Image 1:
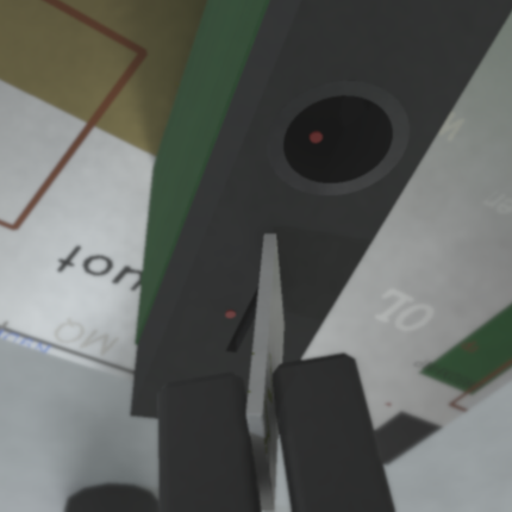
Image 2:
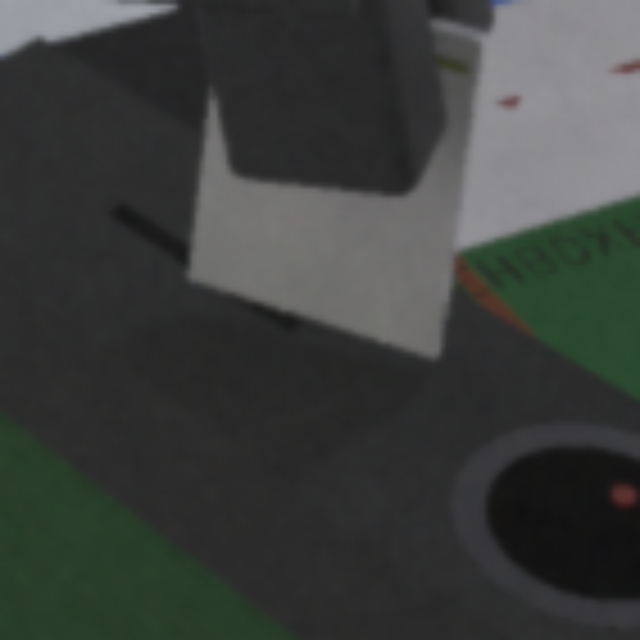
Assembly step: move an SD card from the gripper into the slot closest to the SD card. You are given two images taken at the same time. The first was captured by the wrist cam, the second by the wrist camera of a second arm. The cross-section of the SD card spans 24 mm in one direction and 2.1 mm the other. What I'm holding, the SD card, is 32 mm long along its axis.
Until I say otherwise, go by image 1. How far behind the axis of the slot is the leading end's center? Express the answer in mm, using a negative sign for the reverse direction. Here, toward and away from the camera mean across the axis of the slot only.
-13

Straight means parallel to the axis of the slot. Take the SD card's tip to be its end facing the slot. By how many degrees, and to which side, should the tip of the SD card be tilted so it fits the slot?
10° to the left

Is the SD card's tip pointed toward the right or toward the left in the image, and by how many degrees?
Toward the right, 10°

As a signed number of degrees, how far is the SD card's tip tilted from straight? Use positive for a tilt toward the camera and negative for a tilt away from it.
-3°

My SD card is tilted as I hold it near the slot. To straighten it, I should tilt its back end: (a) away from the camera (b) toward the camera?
a

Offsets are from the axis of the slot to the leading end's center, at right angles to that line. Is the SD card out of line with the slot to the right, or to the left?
right

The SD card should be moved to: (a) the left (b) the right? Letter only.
a

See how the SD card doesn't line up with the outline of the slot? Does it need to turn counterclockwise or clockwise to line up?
clockwise

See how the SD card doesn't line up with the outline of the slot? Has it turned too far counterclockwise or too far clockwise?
counterclockwise
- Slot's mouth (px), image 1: (249, 315)
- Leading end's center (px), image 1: (274, 280)
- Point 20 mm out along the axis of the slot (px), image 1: (258, 418)
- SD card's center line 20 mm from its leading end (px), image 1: (267, 383)
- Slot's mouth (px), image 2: (203, 265)
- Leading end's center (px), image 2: (312, 314)
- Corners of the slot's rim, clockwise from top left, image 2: (106, 213), (124, 202), (306, 321), (288, 332)
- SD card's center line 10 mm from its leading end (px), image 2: (325, 218)
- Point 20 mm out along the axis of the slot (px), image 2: (204, 92)
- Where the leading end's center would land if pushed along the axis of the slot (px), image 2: (312, 336)
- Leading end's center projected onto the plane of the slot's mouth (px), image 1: (273, 269)

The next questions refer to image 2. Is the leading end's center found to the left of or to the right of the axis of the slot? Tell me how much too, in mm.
10 mm right

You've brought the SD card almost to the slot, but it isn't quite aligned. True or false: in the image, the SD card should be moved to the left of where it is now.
True

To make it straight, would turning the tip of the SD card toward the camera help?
No

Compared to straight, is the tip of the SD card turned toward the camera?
Yes
